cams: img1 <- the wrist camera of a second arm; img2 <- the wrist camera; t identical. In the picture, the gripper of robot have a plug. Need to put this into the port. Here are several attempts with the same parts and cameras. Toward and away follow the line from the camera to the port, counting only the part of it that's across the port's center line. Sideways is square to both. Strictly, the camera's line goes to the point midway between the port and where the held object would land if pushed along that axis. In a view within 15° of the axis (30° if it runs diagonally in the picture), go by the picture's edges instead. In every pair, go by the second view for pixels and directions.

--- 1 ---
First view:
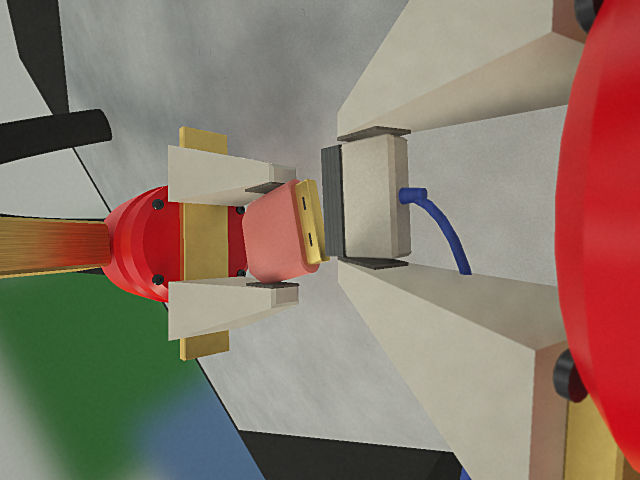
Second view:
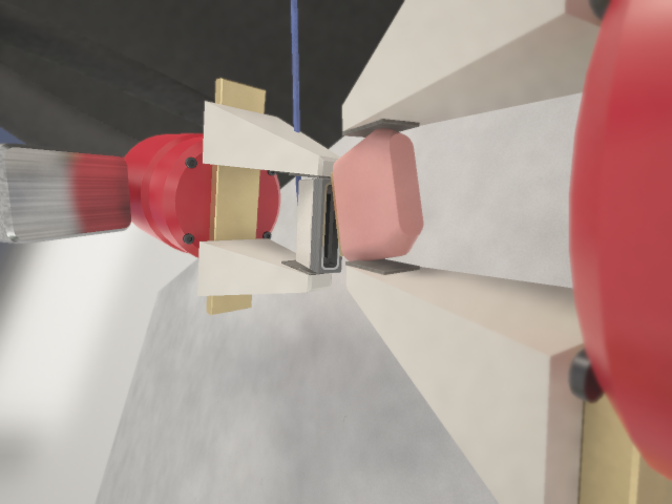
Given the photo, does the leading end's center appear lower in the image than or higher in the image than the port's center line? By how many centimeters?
0.46 cm higher
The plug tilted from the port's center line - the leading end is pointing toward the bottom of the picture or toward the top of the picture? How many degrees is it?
14 degrees down
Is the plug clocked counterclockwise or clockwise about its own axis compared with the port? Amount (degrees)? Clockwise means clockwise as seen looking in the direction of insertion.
4 degrees counterclockwise
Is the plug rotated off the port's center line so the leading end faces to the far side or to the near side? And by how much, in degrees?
3 degrees to the far side
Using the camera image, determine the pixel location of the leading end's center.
(341, 213)
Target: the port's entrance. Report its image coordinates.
(332, 226)
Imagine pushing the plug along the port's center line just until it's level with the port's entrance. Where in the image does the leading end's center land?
(333, 212)
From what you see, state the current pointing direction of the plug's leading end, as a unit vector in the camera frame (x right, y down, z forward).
[-0.40, 0.11, 0.91]

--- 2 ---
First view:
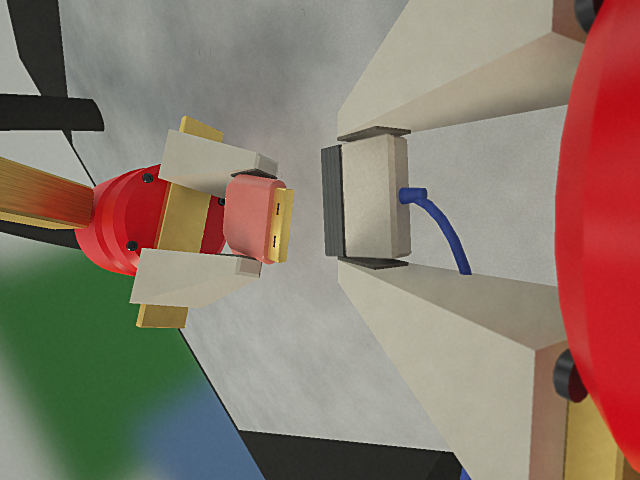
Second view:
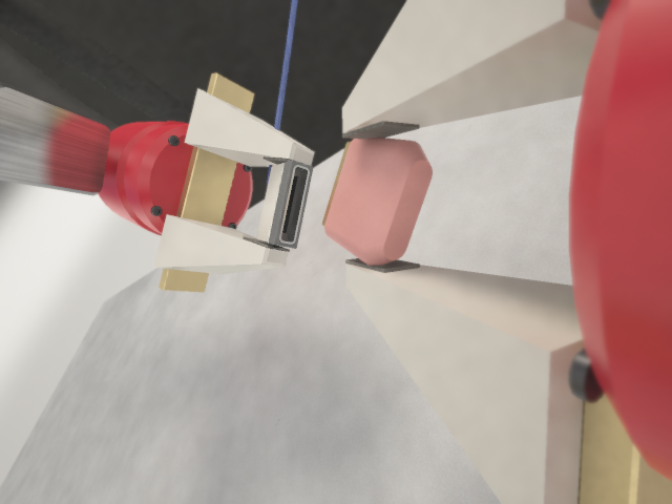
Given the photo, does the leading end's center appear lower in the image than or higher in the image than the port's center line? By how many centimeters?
0.53 cm higher
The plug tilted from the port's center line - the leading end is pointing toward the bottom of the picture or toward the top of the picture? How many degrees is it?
12 degrees up
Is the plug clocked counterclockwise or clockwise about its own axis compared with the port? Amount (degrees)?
1 degree counterclockwise
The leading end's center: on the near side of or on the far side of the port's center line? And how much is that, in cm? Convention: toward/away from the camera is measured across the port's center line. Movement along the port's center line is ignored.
0.55 cm to the far side
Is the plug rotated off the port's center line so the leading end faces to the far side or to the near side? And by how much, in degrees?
3 degrees to the far side
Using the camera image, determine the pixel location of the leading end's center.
(339, 185)
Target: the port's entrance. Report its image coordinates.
(294, 204)
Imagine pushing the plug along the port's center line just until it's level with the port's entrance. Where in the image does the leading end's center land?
(306, 189)
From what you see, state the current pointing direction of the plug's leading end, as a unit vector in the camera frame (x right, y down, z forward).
[-0.43, -0.30, 0.85]

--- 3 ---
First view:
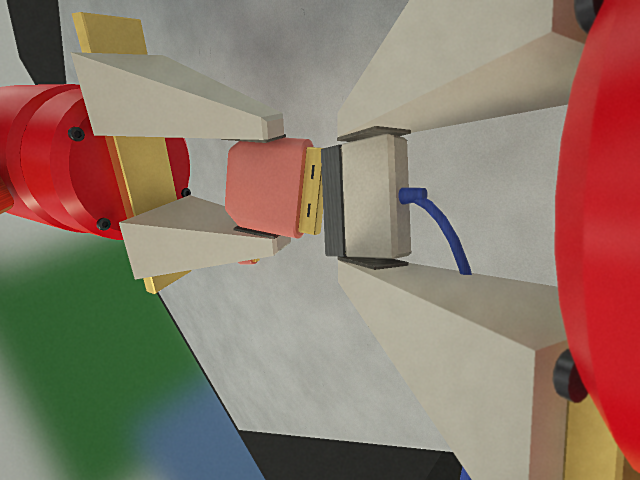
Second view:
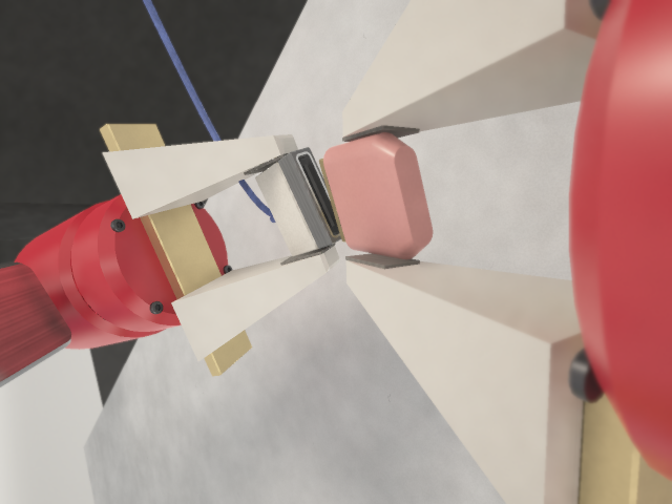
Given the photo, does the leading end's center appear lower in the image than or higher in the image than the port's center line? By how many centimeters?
0.36 cm lower
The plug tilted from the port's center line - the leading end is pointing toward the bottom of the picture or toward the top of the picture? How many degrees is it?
11 degrees up
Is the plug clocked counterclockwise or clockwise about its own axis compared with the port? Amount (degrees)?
2 degrees clockwise
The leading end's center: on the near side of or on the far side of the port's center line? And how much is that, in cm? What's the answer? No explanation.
0.07 cm to the far side
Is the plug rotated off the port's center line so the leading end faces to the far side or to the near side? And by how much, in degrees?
17 degrees to the far side
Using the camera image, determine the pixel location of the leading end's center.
(336, 200)
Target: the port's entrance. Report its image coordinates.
(320, 194)
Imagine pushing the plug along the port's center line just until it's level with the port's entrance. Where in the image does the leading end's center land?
(327, 204)
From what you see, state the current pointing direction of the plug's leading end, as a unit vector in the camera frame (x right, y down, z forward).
[-0.50, -0.09, 0.86]

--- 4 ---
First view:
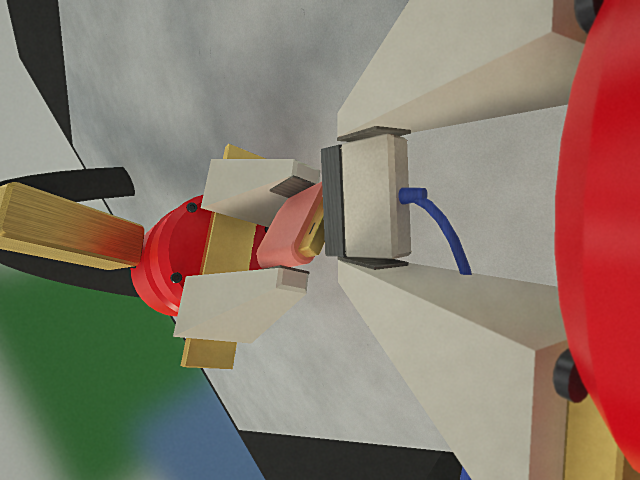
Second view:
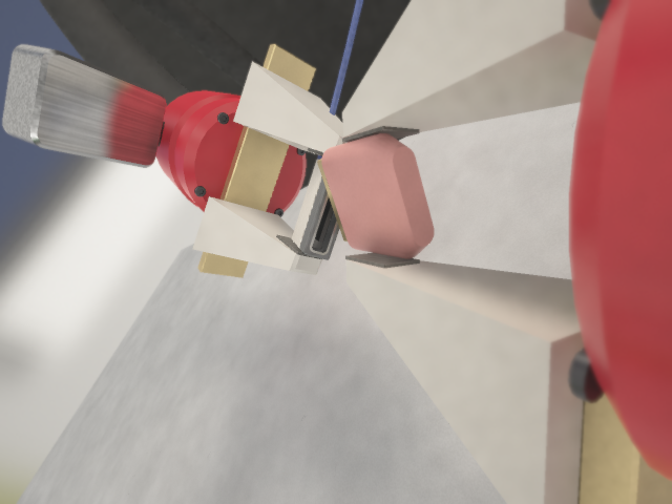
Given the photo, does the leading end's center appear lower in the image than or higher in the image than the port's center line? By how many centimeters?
0.36 cm higher
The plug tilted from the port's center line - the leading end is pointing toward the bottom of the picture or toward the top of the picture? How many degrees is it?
10 degrees down
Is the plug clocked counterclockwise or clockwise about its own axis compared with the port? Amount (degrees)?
38 degrees counterclockwise
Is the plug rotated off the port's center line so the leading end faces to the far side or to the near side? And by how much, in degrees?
11 degrees to the near side
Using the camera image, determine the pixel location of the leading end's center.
(336, 200)
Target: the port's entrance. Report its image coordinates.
(331, 210)
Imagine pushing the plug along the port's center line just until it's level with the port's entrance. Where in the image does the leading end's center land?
(335, 199)
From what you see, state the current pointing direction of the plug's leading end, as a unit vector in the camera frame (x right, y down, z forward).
[-0.50, -0.09, 0.86]
